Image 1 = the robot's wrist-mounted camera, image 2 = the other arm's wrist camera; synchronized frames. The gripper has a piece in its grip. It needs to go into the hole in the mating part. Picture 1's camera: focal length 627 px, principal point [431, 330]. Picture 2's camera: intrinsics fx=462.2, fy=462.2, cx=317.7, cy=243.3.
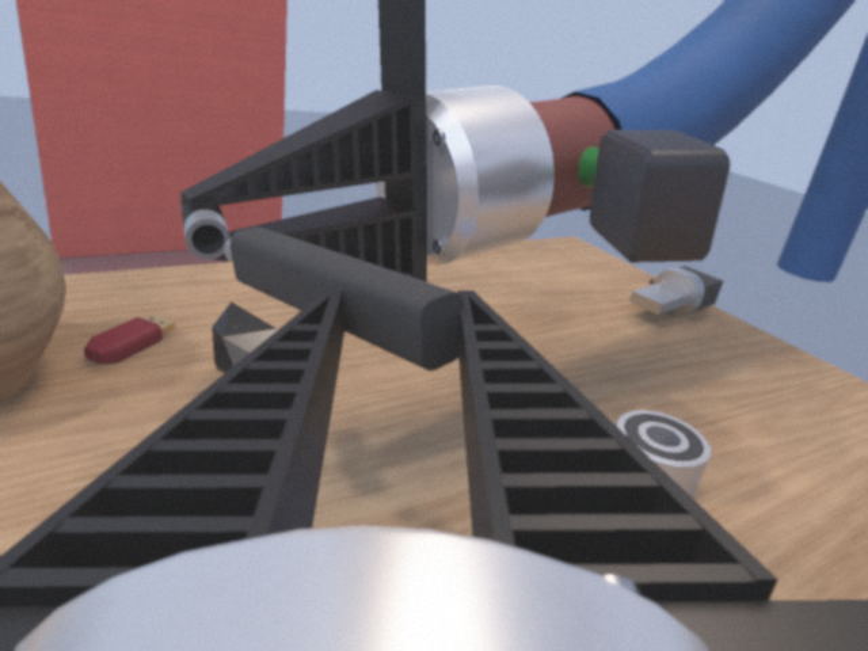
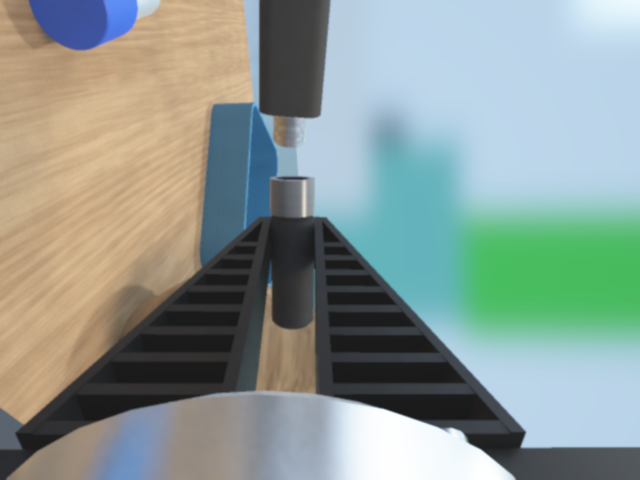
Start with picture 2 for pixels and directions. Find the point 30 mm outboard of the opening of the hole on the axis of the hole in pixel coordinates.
[292, 38]
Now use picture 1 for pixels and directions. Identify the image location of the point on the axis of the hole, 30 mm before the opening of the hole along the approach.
[218, 283]
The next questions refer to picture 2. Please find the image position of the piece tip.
[288, 141]
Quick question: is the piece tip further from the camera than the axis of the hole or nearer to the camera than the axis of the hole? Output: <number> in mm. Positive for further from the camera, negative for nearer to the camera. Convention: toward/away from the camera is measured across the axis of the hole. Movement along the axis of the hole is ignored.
-6.0
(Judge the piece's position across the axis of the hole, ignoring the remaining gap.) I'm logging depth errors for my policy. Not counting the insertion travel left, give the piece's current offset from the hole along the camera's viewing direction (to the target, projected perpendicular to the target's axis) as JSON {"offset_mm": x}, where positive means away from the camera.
{"offset_mm": -6.0}
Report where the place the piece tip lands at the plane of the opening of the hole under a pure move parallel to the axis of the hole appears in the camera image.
[289, 181]
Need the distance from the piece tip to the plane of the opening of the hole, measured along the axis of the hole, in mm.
8.6
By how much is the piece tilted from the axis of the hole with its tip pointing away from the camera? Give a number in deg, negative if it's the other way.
22
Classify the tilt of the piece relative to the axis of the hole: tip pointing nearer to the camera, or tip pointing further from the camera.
further
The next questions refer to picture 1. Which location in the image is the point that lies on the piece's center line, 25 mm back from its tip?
[292, 271]
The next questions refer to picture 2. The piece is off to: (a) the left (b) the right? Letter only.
a
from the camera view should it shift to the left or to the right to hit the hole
to the right
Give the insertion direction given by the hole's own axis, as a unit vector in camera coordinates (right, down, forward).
[-0.01, 0.97, 0.25]
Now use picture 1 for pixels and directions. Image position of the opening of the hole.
[208, 239]
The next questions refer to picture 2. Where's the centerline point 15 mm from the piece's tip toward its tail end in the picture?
[292, 69]
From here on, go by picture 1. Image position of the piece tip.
[237, 249]
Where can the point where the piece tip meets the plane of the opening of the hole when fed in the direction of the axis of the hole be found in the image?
[233, 238]
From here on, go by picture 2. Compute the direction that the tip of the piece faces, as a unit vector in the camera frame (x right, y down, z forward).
[-0.08, 0.80, 0.59]
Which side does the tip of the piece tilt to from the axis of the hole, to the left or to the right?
left
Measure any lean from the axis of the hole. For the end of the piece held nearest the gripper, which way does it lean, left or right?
right
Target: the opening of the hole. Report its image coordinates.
[292, 178]
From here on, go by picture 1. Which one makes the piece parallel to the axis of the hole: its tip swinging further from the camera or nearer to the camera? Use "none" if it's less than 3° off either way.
none
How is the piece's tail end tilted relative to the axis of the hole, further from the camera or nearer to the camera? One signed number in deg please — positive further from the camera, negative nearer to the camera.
-1
